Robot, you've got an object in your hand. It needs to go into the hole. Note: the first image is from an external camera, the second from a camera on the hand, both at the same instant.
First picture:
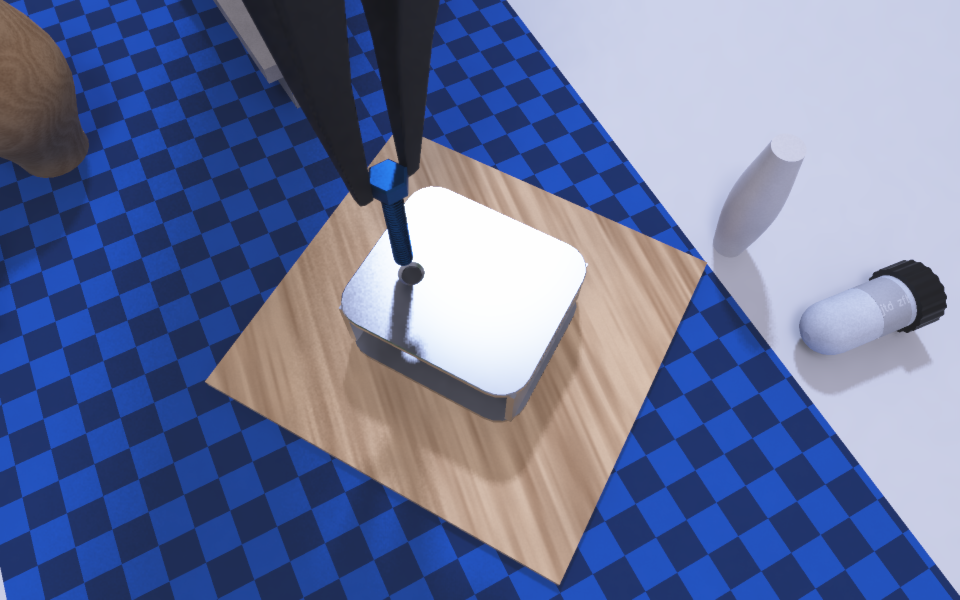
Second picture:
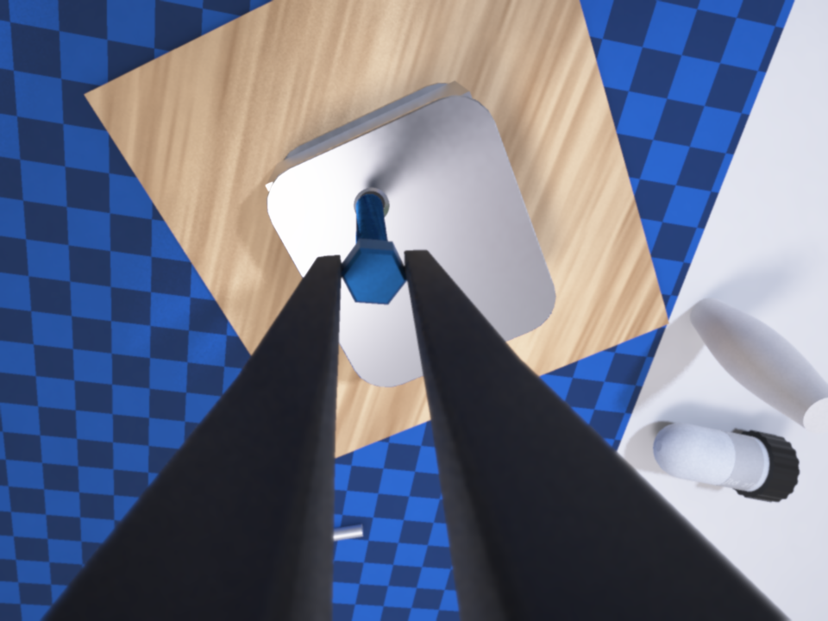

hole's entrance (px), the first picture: [411, 273]
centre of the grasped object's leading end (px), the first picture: [403, 257]
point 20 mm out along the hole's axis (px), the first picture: [406, 248]
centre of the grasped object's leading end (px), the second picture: [369, 206]
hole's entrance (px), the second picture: [371, 205]
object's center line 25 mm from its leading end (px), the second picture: [371, 234]
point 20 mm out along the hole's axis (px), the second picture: [373, 226]
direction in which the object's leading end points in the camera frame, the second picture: [-0.07, -0.42, 0.90]
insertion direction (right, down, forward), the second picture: [-0.07, -0.42, 0.90]
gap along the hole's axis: 10.0 mm
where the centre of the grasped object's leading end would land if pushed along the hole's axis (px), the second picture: [368, 197]
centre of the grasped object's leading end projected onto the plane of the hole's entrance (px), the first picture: [406, 270]
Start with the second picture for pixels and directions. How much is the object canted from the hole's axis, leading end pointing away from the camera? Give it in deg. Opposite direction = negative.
0
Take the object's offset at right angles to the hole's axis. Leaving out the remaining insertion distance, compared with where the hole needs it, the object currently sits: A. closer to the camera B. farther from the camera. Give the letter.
A
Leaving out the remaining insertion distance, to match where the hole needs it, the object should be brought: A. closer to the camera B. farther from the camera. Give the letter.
B
